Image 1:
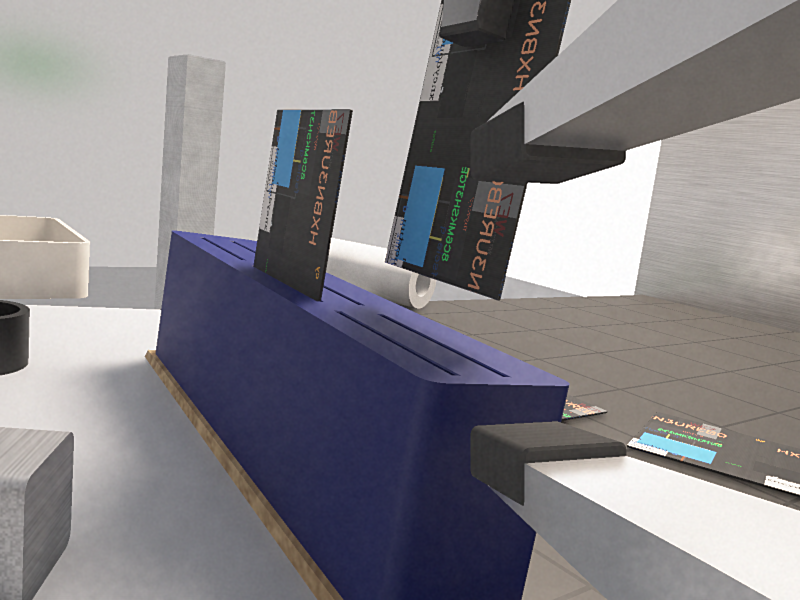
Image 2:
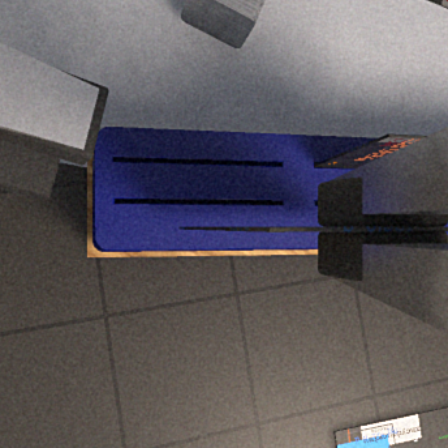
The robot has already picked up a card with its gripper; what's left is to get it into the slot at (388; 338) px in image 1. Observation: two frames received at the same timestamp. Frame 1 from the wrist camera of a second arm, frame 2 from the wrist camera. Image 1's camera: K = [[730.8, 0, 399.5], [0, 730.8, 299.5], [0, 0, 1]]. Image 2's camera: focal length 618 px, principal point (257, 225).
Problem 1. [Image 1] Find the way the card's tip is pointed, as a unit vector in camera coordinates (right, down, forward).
[-0.21, 0.97, 0.11]

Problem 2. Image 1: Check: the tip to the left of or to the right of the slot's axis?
right

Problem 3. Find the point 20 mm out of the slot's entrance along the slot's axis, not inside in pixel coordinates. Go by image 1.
(404, 252)

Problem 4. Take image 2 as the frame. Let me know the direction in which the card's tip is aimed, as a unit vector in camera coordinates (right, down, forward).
[-0.29, 0.00, 0.96]

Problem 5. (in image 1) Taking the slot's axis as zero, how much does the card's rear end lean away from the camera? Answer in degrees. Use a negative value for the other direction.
2.2

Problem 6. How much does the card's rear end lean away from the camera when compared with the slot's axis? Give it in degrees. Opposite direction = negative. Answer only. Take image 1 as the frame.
2.2

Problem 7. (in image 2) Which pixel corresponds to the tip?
(266, 227)

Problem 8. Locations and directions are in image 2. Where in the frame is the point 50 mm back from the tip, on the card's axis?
(332, 228)

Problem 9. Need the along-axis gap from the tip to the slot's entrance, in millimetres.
12 mm

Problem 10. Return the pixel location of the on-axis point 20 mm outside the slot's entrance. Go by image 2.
(214, 151)

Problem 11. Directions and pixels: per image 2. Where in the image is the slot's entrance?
(201, 161)

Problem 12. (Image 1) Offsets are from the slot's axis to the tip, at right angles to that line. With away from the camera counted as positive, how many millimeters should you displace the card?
-27 mm

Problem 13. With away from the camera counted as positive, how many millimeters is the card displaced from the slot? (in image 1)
27 mm

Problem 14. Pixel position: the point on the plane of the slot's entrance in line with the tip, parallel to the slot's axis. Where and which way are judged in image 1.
(426, 325)

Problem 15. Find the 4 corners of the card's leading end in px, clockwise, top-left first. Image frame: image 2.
(183, 226), (343, 226), (343, 229), (183, 229)

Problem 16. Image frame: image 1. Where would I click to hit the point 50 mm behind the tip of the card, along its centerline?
(478, 87)

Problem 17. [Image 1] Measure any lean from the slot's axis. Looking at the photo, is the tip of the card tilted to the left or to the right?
To the left.

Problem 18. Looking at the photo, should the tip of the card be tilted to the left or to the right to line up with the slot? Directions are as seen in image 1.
To the right.

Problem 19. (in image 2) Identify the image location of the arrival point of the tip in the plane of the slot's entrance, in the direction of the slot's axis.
(255, 229)

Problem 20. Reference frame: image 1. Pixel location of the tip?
(435, 279)
